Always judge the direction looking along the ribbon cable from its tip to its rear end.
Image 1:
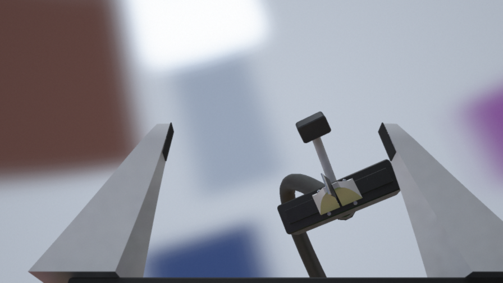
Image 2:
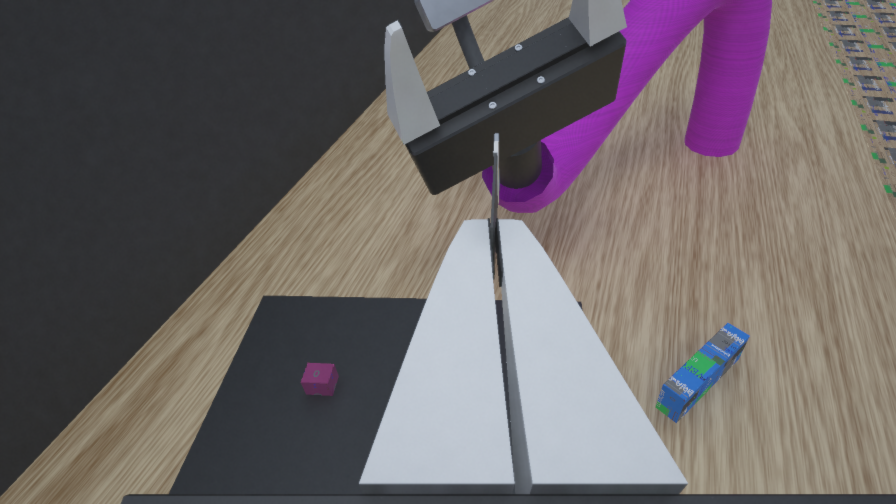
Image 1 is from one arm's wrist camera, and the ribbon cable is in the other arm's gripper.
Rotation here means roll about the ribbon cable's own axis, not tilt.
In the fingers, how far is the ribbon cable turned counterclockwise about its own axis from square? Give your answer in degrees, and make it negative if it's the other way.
-5
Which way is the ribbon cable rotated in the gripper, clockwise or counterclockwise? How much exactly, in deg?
5° clockwise
